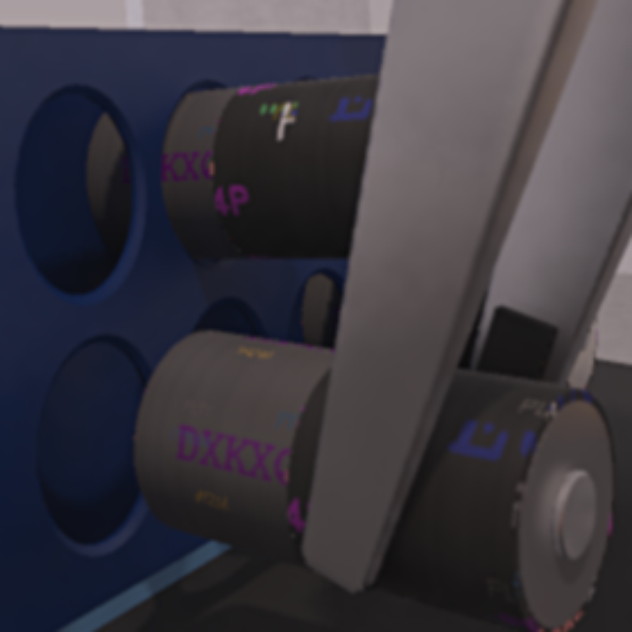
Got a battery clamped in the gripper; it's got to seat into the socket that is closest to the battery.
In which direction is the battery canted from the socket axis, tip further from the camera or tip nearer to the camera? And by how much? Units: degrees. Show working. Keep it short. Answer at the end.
If it were straight, the battery would be seen about 59° from end-on
It's seen about 54° from end-on
Its tail end leans 59 - 54 = 5° nearer to the camera, so its tip points further from the camera
So: 5 degrees further

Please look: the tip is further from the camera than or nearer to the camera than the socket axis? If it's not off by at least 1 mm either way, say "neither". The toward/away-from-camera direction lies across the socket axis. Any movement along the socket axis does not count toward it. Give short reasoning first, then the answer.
Tip at (197, 430), socket at (104, 443)
Gap along the axis ≈ 16.3 mm
Pushed straight in, it lands at (116, 422)
Its miss has a component of 10.6 px further from the camera
Scale that way ≈ 3.33 px/mm
Offset = 10.6 / 3.33 = 3.2 mm
So: Further

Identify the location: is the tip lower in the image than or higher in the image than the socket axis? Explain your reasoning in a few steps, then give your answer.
Tip at (197, 430), socket at (104, 443)
Gap along the axis ≈ 16.3 mm
Pushed straight in, it lands at (116, 422)
Its miss has a component of 22.8 px toward the top of the picture
Scale that way ≈ 5.89 px/mm
Offset = 22.8 / 5.89 = 3.9 mm
So: Higher

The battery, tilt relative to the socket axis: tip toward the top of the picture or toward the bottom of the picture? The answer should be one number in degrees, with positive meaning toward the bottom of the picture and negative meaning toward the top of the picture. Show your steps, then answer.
Tip at (197, 430)
50 mm back along its center line: (488, 495)
If it were straight, that would be at (504, 460)
The difference has a component of 37.1 px toward the bottom of the picture
At about 7.32 px/mm, that's 37.1 / 7.32 = 5.1 mm
Its tail end leans asin(5.1 / 50) = 6° that way, so its tip points toward the top of the picture
So: -6
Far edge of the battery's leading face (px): (253, 437)
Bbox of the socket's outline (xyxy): [41, 342, 159, 546]
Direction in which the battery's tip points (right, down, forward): [-0.70, -0.05, 0.71]
